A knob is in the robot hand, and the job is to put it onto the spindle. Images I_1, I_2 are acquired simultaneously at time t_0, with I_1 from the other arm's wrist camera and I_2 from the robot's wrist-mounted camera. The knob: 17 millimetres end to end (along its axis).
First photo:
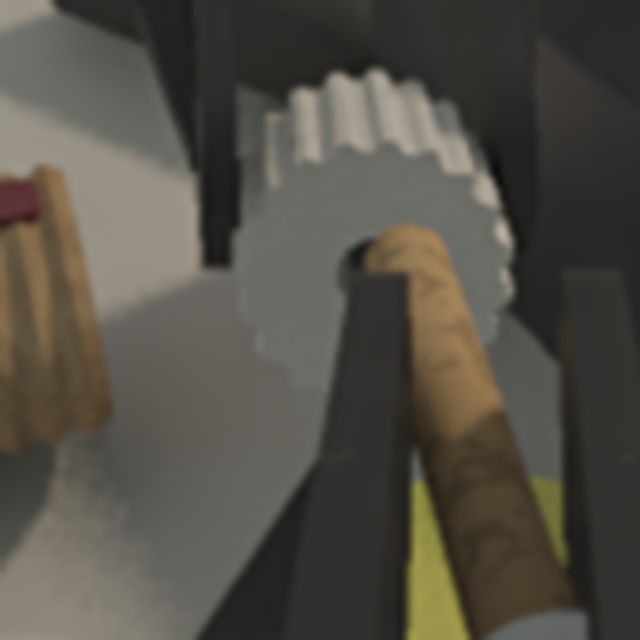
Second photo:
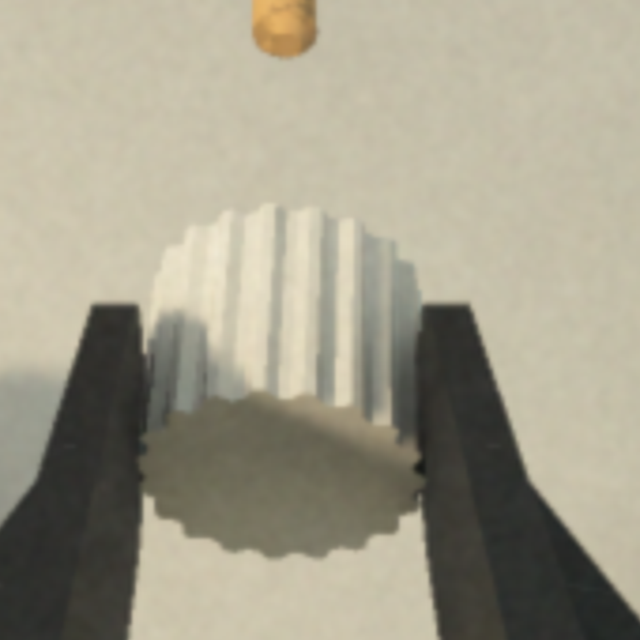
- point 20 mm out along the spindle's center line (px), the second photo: (287, 230)

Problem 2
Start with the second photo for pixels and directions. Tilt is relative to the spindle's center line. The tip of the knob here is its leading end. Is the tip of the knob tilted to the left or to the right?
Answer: The tip is tilted to the right.
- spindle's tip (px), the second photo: (285, 45)

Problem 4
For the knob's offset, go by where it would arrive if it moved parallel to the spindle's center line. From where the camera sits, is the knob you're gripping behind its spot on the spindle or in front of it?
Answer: Behind

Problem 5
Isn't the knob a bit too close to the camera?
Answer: No
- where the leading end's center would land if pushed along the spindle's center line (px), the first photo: (405, 383)
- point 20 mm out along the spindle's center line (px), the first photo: (371, 154)
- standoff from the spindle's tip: 19 mm
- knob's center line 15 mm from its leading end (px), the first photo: (363, 202)
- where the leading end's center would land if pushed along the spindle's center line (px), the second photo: (285, 119)
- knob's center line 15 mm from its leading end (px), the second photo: (279, 460)
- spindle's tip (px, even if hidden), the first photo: (404, 256)
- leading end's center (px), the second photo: (287, 293)
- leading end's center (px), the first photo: (374, 274)

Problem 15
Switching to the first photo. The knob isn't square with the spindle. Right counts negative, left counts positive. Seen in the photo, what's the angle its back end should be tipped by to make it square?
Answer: 2.8°

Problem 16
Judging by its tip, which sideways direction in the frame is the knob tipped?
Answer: Left
